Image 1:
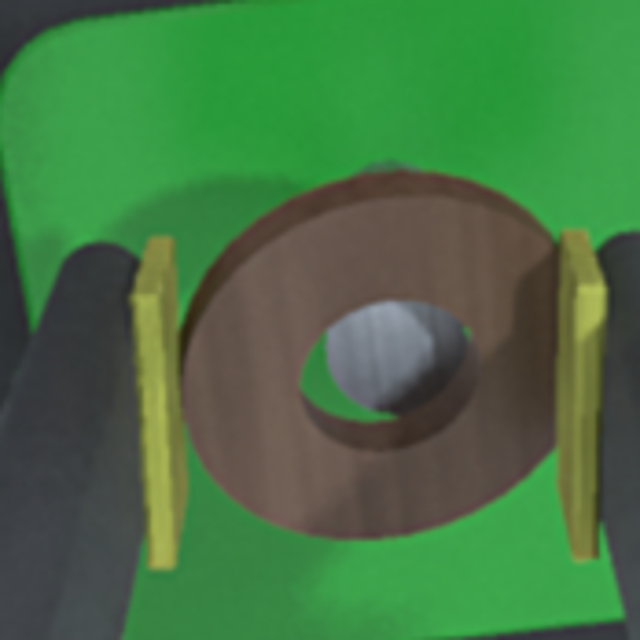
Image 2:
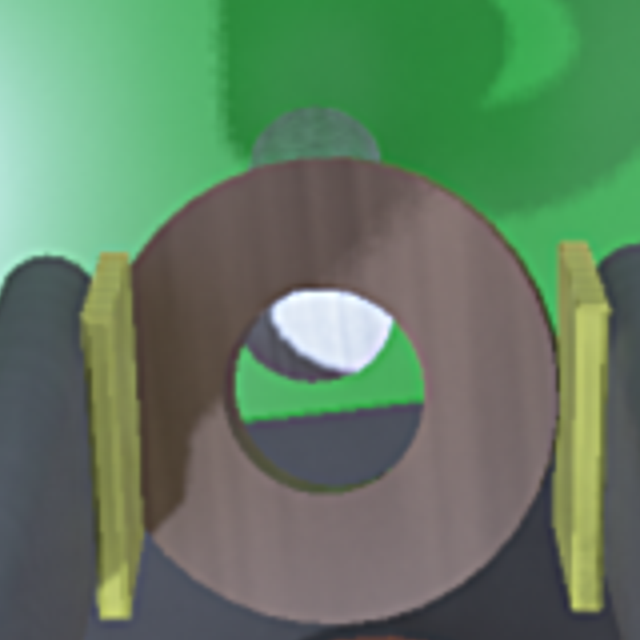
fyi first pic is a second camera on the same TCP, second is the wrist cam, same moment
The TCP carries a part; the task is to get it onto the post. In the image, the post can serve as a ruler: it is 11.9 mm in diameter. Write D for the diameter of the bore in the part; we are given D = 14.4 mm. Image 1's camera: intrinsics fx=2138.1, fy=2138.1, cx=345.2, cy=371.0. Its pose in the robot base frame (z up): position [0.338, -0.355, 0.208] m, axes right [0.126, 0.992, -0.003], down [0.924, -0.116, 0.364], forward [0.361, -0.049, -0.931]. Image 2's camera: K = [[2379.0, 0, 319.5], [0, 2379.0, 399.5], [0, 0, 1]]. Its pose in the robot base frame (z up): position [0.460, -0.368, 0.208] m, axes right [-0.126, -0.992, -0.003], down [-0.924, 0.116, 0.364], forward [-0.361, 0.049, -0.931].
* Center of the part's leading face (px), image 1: (380, 347)
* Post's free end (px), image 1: (397, 349)
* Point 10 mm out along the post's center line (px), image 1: (399, 394)
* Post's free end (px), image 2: (313, 308)
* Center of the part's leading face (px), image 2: (333, 386)
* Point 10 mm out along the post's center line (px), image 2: (312, 355)
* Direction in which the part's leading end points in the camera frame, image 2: [0.19, -0.12, 0.97]
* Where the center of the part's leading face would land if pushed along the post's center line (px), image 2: (333, 348)
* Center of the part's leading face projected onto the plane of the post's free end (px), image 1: (379, 314)
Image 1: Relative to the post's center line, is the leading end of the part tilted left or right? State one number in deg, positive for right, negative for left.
-10
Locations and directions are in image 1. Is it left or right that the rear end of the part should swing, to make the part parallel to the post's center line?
Left
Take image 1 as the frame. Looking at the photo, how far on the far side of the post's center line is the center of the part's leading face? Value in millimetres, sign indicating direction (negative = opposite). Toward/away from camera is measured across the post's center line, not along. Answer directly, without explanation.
-3
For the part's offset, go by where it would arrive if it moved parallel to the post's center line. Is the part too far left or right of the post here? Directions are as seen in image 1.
left
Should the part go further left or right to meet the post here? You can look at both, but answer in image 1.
right
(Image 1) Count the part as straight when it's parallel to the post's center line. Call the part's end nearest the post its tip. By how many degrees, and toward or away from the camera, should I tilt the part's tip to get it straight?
15 degrees, away from the camera.
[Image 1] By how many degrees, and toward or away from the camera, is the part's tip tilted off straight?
15 degrees, toward the camera.
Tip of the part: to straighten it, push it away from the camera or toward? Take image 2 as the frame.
Toward
